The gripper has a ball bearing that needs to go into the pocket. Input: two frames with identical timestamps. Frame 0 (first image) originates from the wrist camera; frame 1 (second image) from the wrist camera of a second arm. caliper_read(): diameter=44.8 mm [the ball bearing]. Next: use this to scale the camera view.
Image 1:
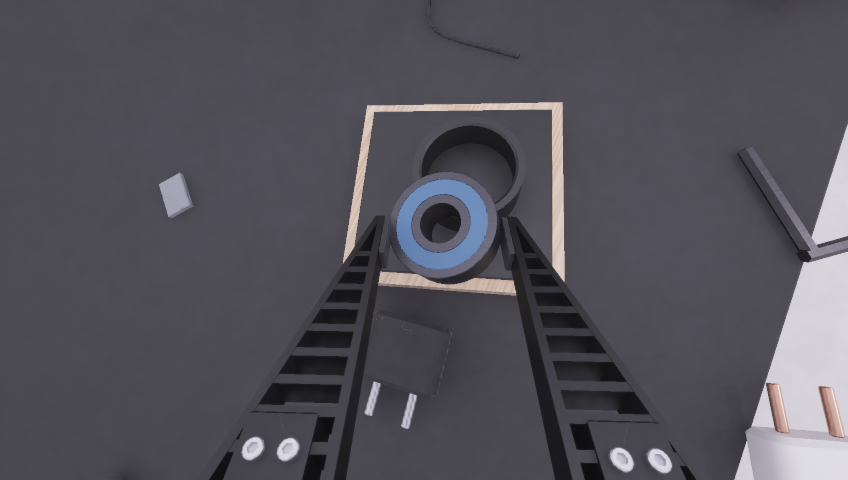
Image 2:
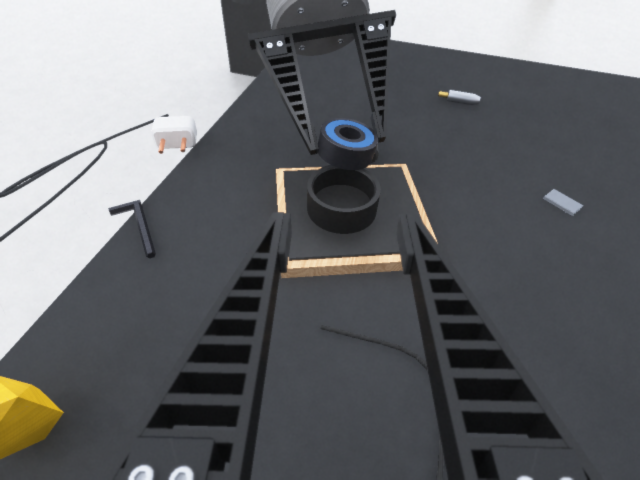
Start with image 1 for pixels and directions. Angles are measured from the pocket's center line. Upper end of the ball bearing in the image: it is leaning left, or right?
left

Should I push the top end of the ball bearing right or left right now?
Right

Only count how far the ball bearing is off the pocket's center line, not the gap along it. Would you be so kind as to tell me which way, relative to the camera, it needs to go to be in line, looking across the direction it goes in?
Away from the camera

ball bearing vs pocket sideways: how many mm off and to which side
12.3 mm, left
